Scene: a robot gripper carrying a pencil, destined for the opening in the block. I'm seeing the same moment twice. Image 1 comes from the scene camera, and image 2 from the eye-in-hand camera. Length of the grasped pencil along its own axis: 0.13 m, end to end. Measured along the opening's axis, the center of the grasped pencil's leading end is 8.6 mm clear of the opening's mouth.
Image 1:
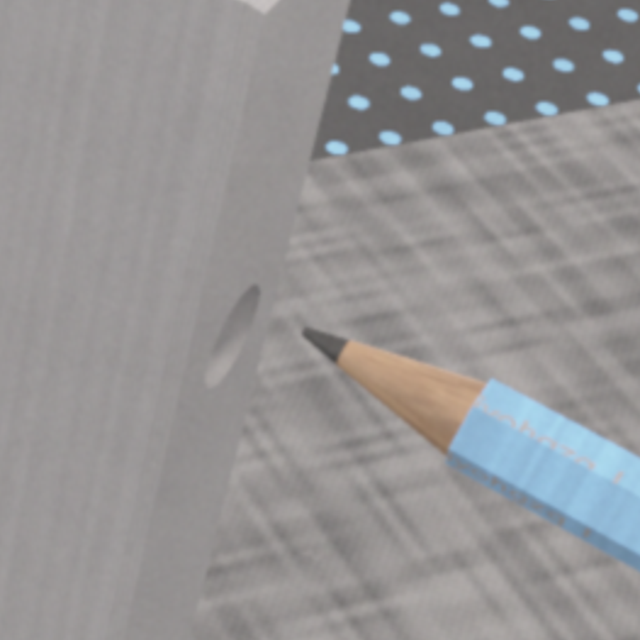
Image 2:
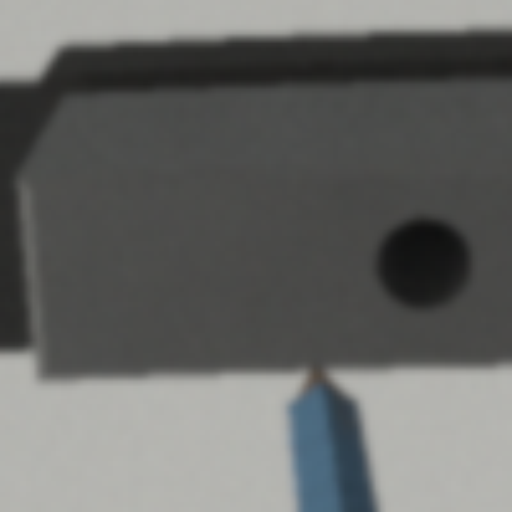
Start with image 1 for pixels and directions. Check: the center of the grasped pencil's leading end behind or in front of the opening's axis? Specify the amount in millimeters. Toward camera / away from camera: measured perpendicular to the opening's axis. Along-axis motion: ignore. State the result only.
14 mm in front

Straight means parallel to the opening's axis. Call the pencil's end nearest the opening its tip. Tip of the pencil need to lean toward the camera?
No

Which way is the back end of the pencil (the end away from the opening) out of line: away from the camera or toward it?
Away from the camera

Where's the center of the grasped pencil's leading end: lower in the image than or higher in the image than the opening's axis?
Higher

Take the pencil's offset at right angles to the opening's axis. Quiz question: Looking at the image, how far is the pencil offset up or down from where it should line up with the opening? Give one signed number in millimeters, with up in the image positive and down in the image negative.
+3 mm
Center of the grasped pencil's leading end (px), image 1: (303, 330)
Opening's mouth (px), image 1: (232, 336)
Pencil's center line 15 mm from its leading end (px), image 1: (465, 419)
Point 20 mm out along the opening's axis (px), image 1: (438, 432)
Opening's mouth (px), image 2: (424, 264)
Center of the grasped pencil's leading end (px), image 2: (315, 368)
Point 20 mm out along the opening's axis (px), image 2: (425, 323)
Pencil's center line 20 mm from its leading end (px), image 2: (326, 438)
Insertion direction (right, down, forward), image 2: [0.01, -0.48, 0.88]
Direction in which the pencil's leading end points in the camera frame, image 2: [-0.08, -0.48, 0.87]
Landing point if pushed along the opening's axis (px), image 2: (318, 342)
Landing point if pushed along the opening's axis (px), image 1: (212, 289)
